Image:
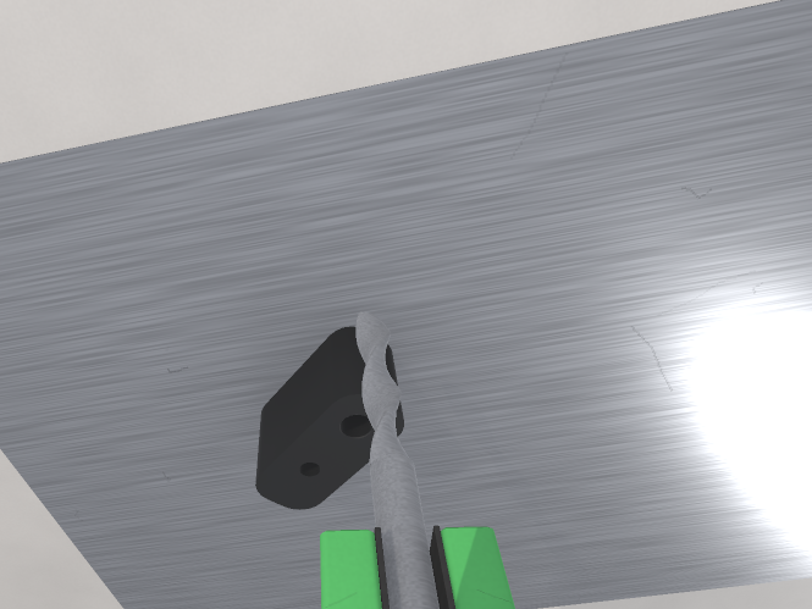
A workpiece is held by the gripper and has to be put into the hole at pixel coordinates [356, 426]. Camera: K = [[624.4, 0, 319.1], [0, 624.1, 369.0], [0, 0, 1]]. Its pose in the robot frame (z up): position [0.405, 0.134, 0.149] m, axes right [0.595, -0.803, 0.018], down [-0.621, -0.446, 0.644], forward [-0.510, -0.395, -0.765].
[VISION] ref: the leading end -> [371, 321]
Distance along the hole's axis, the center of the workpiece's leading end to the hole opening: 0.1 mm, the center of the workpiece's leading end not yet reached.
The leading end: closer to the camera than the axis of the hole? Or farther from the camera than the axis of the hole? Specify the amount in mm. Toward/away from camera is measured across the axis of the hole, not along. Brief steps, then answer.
Leading end at [371, 321], hole at [356, 426]
Gap along the axis ≈ 0.1 mm
Pushed straight in, it lands at [371, 321]
Its miss has a component of 103.0 px closer to the camera
Scale that way ≈ 2.97 px/mm
Offset = 103.0 / 2.97 = 34.7 mm
Final answer: closer, 34.7 mm

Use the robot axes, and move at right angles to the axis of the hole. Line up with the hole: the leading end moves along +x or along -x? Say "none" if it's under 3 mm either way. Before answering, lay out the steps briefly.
Move right ≈ -6.7 mm, along [0.69, -0.72, 0.00]
Move farther from the camera ≈ 34.6 mm, along [-0.72, -0.69, 0.00]
x: -6.7 × 0.69 + 34.6 × -0.72 = -29.5 mm
Final answer: -x

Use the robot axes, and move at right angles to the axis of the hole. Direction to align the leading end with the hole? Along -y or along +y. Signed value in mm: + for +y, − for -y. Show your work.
Move right ≈ -6.7 mm, along [0.69, -0.72, 0.00]
Move farther from the camera ≈ 34.6 mm, along [-0.72, -0.69, 0.00]
y: -6.7 × -0.72 + 34.6 × -0.69 = -19.0 mm
Final answer: -19.0

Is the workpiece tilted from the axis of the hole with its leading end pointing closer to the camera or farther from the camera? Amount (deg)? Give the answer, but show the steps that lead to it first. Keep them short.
If it were straight, the workpiece would be seen about 36° from end-on
It's seen about 36° from end-on
Its back end leans 36 - 36 = 0°
Final answer: 0°

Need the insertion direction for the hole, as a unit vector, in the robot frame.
[0.00, 0.00, -1.00]

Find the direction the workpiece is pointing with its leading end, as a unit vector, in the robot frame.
[0.00, 0.00, -1.00]

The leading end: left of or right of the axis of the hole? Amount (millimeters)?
right, 6.7 mm

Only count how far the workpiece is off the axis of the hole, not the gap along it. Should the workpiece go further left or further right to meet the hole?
left

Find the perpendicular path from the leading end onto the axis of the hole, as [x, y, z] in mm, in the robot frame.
[-29.6, -19.2, 0.0]

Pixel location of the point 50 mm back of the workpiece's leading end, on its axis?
[395, 490]

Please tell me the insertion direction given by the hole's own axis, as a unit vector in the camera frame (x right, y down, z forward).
[-0.02, -0.64, 0.76]

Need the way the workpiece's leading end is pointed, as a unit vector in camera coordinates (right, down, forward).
[-0.02, -0.64, 0.76]

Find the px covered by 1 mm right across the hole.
3.7
